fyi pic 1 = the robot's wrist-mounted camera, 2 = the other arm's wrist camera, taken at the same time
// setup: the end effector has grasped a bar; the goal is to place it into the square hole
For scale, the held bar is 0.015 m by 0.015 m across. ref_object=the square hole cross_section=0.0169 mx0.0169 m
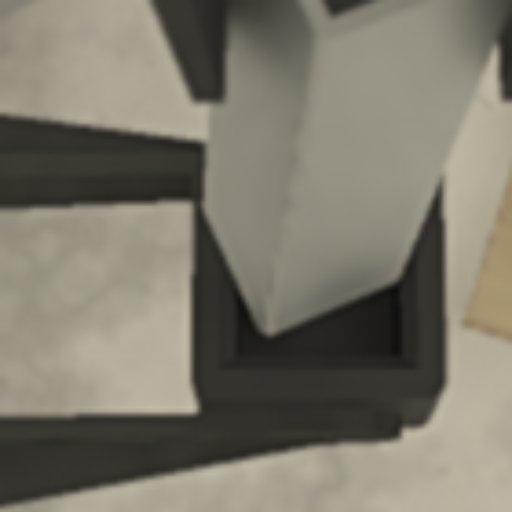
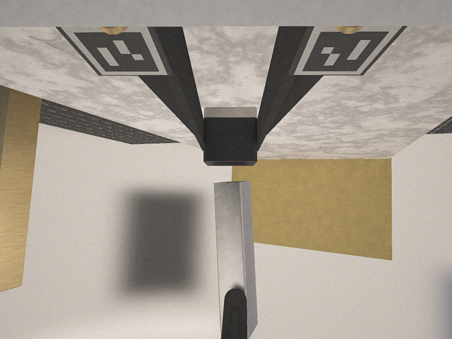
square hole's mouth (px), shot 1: [318, 272]
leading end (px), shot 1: [302, 238]
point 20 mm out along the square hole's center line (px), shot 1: [322, 223]
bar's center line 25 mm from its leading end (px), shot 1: [321, 154]
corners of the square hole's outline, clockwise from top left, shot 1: [236, 192], [400, 192], [402, 353], [235, 354]
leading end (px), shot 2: [232, 181]
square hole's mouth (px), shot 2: [230, 163]
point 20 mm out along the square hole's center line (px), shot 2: [230, 202]
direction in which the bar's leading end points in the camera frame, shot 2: [-0.05, -1.00, 0.03]
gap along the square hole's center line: 9.5 mm
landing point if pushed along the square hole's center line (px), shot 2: [232, 163]
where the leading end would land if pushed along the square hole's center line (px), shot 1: [301, 261]

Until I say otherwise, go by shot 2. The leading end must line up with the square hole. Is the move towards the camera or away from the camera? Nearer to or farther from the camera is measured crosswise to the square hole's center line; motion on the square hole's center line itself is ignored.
away

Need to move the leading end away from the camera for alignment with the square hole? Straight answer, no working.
yes

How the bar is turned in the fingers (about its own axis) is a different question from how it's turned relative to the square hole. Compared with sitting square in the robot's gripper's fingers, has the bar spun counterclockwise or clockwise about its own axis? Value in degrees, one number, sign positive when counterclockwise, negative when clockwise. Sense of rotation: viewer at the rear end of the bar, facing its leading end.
25

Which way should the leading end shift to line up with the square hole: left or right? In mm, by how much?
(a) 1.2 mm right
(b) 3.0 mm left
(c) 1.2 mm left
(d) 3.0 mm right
c

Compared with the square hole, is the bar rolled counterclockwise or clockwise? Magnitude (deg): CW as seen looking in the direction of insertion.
25° counterclockwise

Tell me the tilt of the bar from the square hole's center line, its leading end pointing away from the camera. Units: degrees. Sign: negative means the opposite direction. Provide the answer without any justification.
-3

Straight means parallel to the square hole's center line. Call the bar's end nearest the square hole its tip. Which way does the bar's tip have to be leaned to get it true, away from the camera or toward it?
Away
